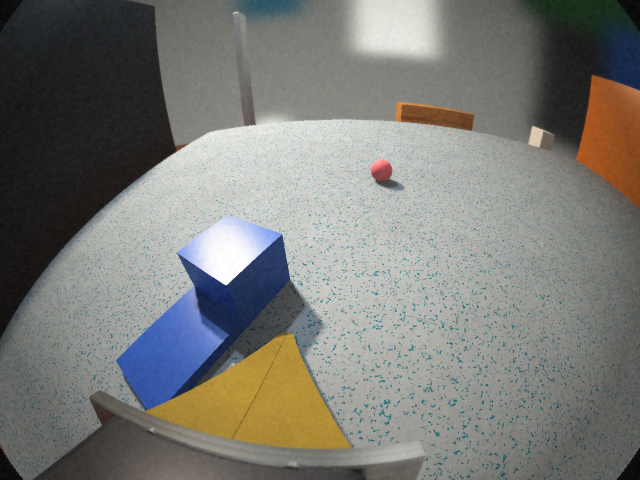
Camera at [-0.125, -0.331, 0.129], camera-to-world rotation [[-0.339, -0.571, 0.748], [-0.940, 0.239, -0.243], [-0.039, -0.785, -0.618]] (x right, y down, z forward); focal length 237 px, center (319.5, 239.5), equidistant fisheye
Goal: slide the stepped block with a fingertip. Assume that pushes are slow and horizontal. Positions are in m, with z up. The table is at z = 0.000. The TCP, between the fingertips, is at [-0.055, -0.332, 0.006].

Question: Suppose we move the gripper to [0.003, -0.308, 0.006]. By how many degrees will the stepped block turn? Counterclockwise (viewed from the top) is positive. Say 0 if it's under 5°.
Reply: 18

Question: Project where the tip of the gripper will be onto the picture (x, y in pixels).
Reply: [238, 278]

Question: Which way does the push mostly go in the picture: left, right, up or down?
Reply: up

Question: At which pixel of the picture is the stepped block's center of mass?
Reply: [218, 288]

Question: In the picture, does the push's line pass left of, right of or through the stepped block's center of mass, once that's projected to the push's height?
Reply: Right of it
